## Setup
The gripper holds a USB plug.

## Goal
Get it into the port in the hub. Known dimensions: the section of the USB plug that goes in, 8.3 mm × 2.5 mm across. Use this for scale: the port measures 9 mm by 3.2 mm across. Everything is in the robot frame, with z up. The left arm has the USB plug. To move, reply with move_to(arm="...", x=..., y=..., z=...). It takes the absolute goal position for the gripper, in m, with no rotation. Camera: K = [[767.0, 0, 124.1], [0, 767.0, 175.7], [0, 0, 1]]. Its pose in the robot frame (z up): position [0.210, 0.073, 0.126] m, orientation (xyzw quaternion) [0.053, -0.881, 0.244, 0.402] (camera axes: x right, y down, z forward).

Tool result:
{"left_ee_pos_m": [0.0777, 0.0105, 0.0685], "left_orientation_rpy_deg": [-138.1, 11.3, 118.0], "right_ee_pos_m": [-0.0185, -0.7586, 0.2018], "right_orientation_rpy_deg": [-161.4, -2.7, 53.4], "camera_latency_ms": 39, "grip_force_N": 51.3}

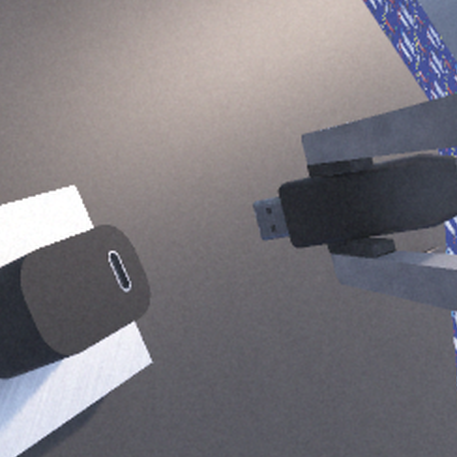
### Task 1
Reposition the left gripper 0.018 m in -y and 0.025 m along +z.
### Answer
move_to(arm="left", x=0.0777, y=-0.0075, z=0.0935)
